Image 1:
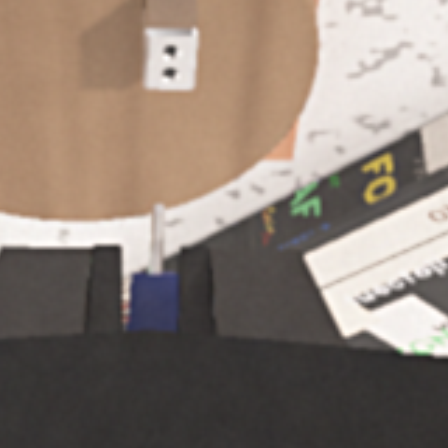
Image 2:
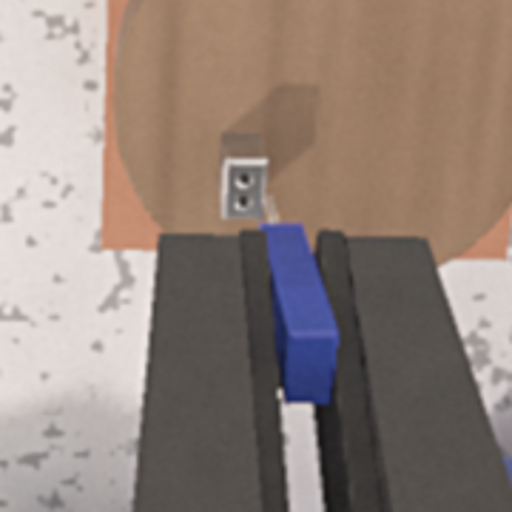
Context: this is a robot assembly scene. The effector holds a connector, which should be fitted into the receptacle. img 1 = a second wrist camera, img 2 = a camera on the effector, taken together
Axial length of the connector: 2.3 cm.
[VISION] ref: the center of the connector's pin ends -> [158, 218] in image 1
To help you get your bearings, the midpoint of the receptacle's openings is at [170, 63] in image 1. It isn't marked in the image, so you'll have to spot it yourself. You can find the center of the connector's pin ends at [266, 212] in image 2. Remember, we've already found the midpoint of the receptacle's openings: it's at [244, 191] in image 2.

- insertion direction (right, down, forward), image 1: [0.01, -0.76, 0.65]

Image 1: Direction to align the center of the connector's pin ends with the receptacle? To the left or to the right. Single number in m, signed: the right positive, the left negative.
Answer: 0.0009

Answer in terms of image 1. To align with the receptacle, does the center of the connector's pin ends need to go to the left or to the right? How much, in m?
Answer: 0.0009 m right
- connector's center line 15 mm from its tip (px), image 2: [293, 307]
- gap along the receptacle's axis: 0.0122 m
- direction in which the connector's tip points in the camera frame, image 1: [0.05, -0.78, 0.62]

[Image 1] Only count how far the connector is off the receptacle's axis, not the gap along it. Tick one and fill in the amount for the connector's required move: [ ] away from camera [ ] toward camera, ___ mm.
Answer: Toward camera, 4.9 mm

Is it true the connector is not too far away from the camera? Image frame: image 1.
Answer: No
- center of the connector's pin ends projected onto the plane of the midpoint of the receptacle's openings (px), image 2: [254, 146]
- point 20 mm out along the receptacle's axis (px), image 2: [263, 312]
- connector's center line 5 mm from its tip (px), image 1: [155, 270]

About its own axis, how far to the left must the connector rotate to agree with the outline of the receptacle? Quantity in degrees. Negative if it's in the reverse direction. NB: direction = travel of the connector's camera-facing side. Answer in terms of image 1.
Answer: -1
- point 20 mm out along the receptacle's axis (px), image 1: [170, 260]
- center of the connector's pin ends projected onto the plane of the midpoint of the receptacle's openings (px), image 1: [158, 105]
